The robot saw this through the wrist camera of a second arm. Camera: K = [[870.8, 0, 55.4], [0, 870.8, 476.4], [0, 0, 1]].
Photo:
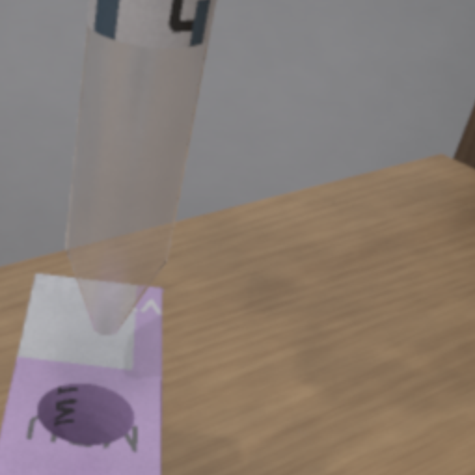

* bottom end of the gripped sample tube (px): [105, 328]
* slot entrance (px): [85, 413]
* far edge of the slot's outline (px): [89, 384]
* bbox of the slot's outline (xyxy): [36, 383, 134, 445]
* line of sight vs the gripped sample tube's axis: 57°
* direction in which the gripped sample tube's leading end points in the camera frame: [-0.08, 0.73, 0.68]
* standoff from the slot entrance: 18.2 mm
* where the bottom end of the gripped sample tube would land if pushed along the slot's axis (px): [96, 396]

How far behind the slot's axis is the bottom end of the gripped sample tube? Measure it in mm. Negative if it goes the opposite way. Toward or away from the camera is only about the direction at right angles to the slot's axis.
+6.6

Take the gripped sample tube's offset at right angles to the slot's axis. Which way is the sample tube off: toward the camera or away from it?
Away from the camera, 6.6 mm.
